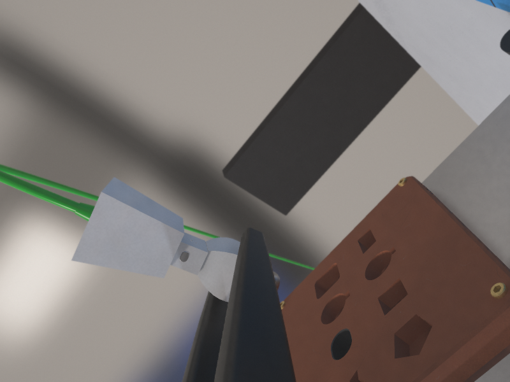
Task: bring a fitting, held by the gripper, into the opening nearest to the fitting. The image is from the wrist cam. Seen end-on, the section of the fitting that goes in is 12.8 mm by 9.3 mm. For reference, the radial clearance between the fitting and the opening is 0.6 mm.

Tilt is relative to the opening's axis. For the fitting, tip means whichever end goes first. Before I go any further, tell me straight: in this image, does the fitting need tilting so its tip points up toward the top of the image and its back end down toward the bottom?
No

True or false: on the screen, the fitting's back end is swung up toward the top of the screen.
False

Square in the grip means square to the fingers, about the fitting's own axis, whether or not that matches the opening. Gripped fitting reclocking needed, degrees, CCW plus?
-22.4°

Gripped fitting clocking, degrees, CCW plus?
+22.4°

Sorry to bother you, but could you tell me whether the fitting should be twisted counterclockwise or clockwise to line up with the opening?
Clockwise

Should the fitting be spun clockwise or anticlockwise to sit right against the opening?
clockwise

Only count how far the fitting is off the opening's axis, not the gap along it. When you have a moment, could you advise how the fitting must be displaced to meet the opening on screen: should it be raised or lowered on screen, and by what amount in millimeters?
Lowered, 2.7 mm

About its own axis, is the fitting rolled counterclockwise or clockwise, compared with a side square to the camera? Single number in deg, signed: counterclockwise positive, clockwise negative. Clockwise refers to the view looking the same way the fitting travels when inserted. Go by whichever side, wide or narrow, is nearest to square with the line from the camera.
-15.1

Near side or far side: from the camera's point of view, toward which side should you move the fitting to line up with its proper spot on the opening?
Near side

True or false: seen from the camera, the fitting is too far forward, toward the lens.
False
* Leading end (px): [273, 285]
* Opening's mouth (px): [341, 343]
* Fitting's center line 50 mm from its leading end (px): [149, 236]
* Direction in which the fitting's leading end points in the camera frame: [0.89, 0.39, 0.24]
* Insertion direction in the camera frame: [0.78, 0.60, 0.19]
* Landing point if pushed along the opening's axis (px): [343, 337]
